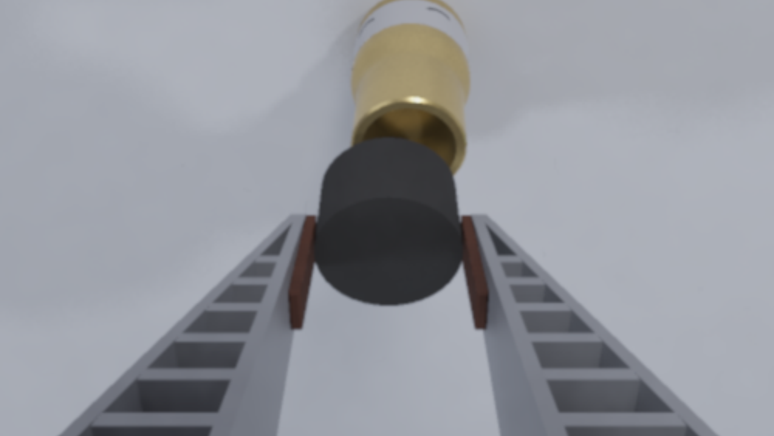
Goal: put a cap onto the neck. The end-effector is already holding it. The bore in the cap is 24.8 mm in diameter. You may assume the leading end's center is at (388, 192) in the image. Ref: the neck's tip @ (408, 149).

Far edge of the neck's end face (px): (406, 192)
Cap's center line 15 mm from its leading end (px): (388, 242)
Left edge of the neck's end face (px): (352, 147)
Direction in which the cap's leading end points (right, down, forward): [0.00, -0.65, 0.76]
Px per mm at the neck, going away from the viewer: 4.0
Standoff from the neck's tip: 4.4 mm
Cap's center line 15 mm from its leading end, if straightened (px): (385, 242)
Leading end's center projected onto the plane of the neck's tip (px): (389, 179)

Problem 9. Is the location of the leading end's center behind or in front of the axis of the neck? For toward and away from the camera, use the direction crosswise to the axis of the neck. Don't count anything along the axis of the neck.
Behind

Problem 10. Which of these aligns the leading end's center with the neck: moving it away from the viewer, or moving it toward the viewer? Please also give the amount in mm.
Toward, 8.0 mm

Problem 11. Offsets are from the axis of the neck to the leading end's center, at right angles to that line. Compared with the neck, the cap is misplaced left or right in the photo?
Left

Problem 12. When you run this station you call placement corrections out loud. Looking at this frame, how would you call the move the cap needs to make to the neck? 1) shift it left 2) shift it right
2
